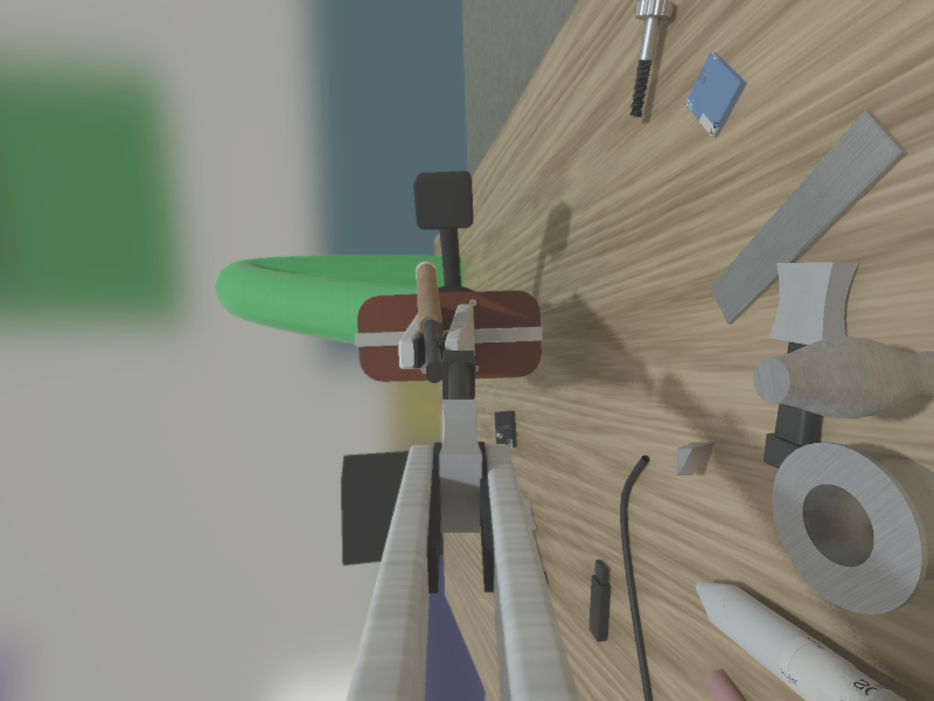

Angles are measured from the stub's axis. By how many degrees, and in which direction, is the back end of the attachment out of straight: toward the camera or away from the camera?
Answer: 6°, toward the camera
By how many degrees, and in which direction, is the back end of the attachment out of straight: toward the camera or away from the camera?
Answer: 6°, toward the camera
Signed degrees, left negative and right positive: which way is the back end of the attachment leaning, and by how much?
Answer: -4°
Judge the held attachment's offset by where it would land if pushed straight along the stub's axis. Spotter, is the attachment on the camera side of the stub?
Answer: Yes
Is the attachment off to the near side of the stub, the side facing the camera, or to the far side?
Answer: near
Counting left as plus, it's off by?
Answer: -10 mm
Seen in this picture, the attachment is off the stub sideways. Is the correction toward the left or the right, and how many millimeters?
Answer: Toward the left, 10 mm
